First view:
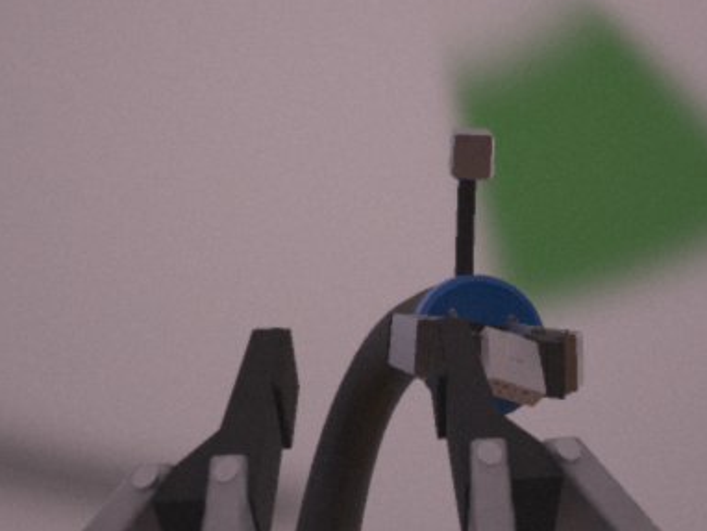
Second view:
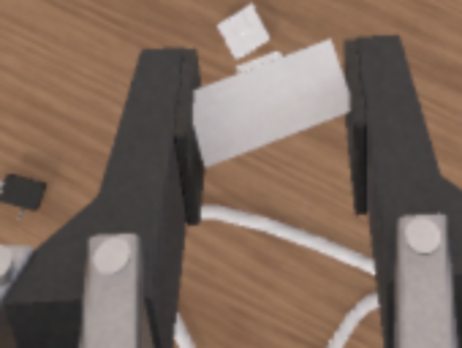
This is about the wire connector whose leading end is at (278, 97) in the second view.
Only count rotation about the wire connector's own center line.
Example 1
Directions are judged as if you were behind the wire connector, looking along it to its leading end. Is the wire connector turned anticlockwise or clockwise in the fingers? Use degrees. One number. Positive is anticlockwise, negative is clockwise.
16
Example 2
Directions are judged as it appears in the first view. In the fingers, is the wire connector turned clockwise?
Yes
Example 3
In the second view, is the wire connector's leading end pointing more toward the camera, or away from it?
Away
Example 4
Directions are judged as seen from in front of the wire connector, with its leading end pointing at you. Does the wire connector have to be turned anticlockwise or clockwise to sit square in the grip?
Anticlockwise
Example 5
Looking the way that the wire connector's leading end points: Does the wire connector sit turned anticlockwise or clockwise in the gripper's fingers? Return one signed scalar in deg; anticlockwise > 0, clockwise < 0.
16
